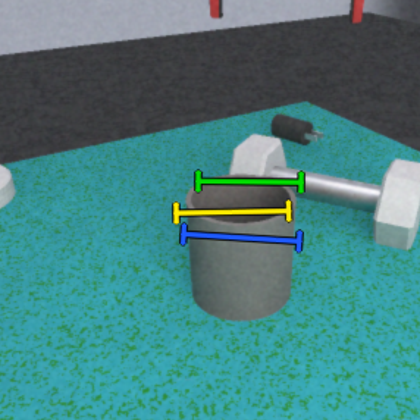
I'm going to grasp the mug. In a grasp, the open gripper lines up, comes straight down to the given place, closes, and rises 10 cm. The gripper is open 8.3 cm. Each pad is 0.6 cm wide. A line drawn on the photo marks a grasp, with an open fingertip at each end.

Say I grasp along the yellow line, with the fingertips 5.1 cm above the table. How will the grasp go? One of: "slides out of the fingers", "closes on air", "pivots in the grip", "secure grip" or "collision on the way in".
secure grip
